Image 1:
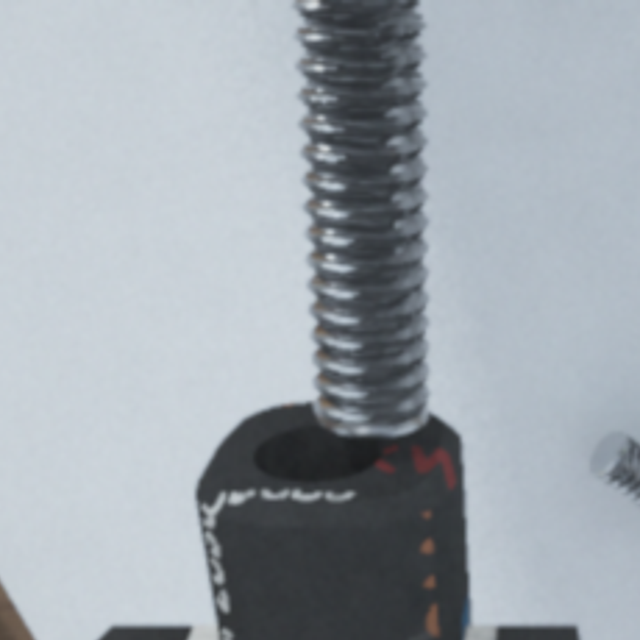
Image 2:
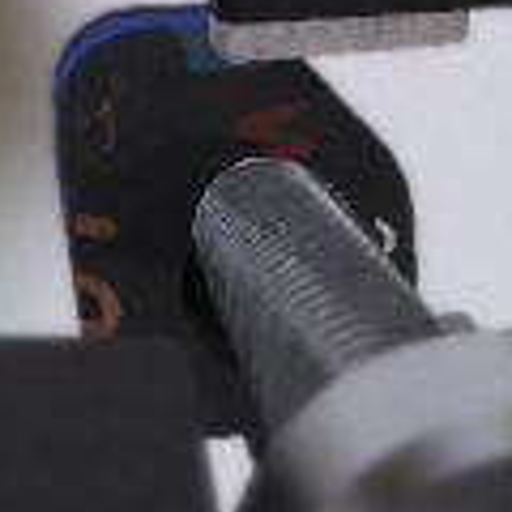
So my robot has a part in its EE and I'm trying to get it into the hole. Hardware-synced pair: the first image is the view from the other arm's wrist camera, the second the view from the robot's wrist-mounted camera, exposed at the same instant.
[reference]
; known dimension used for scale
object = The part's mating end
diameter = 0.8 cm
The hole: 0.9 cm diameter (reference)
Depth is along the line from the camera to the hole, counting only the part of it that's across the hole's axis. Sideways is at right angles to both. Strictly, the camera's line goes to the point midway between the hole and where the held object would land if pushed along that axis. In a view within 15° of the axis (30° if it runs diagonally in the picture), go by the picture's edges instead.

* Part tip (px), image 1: [372, 417]
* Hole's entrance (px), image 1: [319, 452]
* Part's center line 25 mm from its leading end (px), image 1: [360, 22]
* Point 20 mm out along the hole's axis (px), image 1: [285, 157]
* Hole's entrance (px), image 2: [266, 291]
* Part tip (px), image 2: [268, 229]
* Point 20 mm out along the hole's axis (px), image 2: [332, 425]
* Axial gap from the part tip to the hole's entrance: 0.0027 m
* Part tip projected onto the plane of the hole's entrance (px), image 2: [261, 216]
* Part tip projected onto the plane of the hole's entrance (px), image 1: [375, 452]
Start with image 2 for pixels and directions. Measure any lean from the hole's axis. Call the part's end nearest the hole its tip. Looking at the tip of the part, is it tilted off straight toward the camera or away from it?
Away
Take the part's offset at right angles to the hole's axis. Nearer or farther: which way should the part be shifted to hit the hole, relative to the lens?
Farther
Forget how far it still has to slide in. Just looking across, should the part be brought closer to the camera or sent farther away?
farther away
